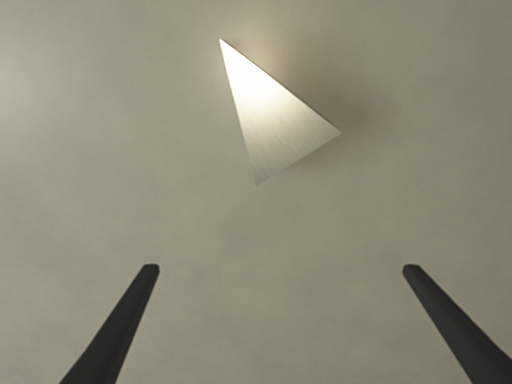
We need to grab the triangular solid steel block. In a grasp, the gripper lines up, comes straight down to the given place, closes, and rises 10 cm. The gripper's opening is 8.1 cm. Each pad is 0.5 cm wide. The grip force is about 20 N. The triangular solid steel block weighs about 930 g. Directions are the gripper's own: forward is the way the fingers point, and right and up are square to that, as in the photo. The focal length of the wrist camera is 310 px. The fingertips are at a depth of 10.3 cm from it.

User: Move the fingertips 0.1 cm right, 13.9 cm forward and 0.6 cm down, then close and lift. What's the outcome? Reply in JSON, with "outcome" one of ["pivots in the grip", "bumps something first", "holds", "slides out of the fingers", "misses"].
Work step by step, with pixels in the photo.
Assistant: Open fingertips: (212, 157) and (320, 158)
Their height above the table: 1.7 cm
Way in: clear.
The fingers overlap it by 2.3 cm from their tips.
They meet a corner or a slope.
That's too steep for friction to hold.
Answer: {"outcome": "slides out of the fingers"}
